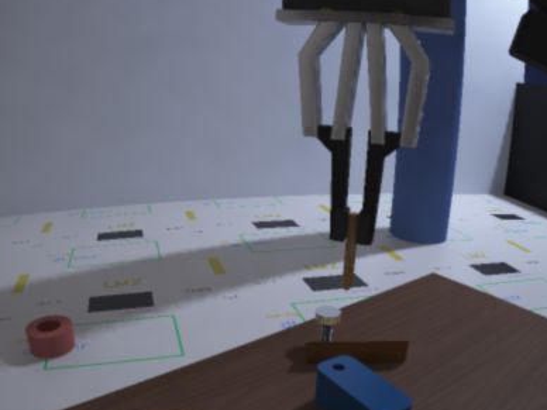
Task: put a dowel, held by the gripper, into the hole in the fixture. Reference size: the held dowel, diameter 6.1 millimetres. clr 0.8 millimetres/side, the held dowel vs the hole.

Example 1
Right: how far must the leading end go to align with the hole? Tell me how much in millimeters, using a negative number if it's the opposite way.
0
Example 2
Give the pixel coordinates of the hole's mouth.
(338, 367)
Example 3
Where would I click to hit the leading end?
(346, 289)
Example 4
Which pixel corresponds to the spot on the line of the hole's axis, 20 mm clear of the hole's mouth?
(341, 338)
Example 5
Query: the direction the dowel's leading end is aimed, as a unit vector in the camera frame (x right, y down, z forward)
[-0.03, 0.91, 0.42]
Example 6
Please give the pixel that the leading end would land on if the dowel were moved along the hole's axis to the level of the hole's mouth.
(338, 367)
